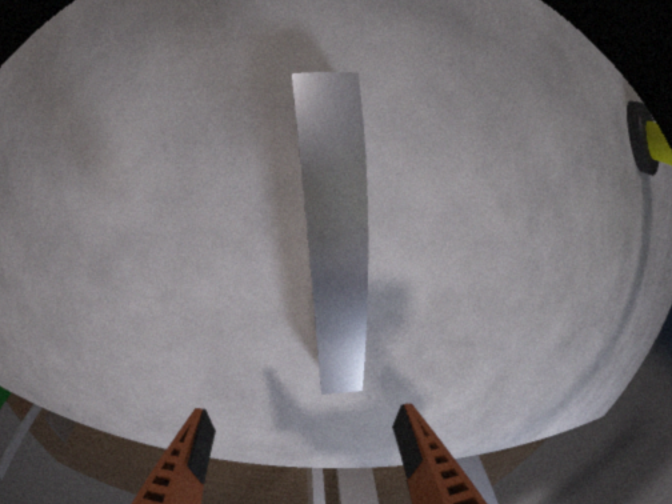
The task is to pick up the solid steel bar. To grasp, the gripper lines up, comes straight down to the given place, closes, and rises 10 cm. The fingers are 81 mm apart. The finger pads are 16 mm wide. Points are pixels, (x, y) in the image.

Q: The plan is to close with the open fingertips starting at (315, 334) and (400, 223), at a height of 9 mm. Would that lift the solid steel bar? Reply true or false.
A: false
